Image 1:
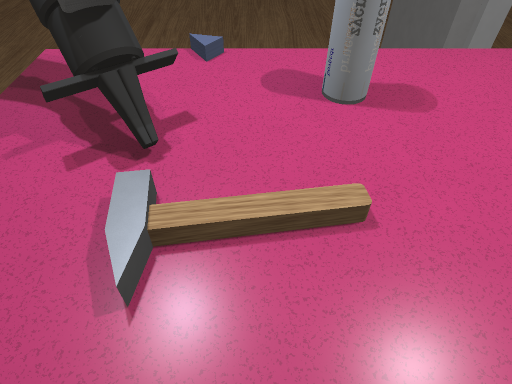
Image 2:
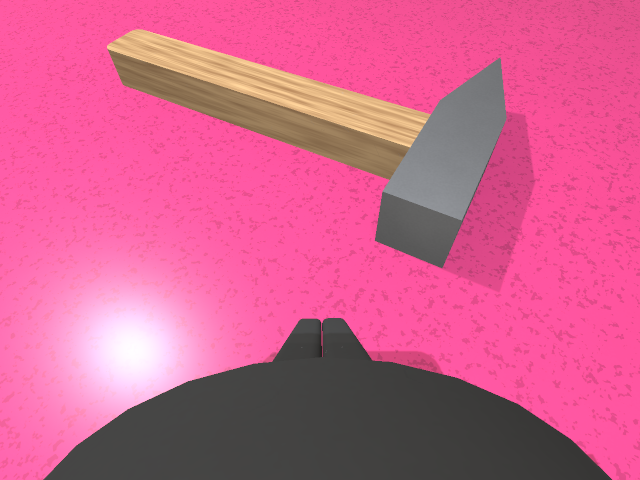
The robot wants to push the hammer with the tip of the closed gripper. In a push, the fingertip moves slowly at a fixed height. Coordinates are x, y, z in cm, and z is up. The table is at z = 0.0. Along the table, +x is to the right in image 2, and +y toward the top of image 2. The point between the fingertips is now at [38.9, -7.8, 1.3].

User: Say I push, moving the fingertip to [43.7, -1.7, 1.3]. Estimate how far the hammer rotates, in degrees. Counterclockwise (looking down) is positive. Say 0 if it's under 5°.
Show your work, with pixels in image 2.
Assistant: The push goes from [322, 345] to [448, 191].
In image 2, it goes mostly up.
The center of mass is at [428, 153].
The push's line passes right of the center of mass.
Pushing up, right of the center of mass, turns it counterclockwise.
Answer: 15
